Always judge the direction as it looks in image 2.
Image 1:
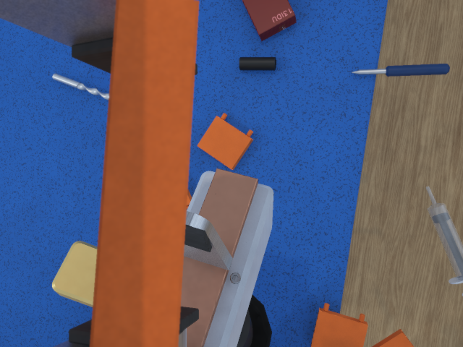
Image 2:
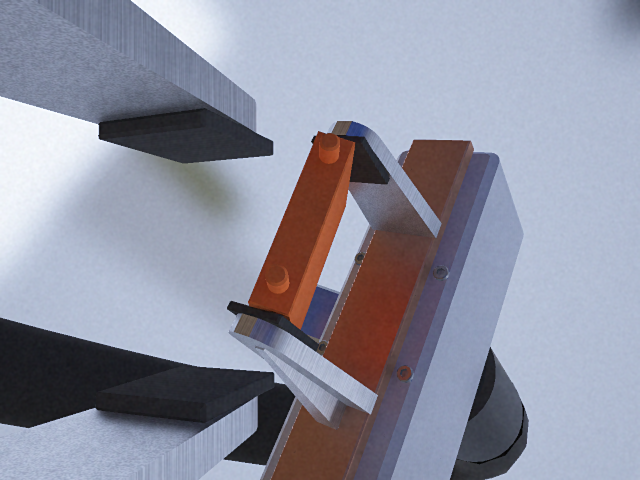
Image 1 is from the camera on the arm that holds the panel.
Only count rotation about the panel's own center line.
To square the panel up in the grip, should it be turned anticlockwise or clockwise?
Clockwise
